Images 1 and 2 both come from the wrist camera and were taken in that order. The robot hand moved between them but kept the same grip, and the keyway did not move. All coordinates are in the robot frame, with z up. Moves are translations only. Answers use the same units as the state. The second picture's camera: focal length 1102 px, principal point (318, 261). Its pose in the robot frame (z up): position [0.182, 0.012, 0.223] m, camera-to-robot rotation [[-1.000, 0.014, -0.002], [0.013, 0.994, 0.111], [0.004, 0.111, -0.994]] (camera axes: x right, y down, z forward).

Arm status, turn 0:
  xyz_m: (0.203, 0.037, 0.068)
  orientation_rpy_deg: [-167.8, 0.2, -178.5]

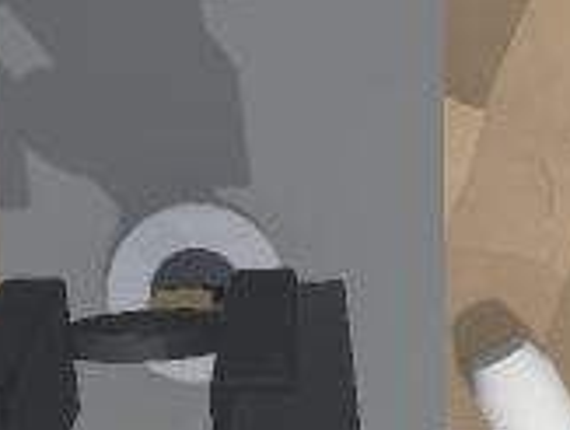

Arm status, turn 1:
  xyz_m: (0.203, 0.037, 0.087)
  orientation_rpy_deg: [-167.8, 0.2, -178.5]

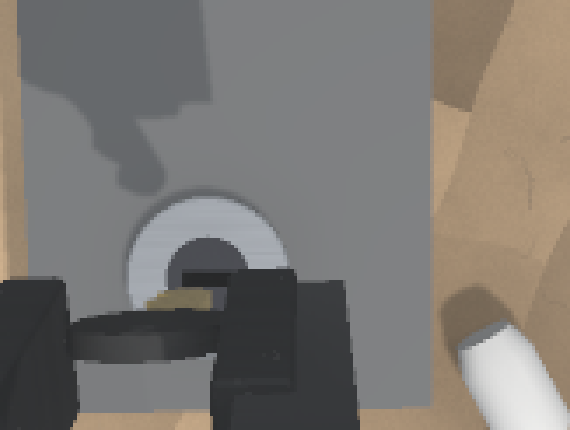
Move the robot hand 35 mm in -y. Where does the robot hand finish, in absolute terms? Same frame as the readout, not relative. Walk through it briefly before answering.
Now at (0.203, 0.037, 0.087)
Move by (0.000, -0.035, 0.000)
x: 0.203 + 0.000 = 0.203
y: 0.037 - 0.035 = 0.002
z: 0.087 + 0.000 = 0.087
So: (0.203, 0.002, 0.087)
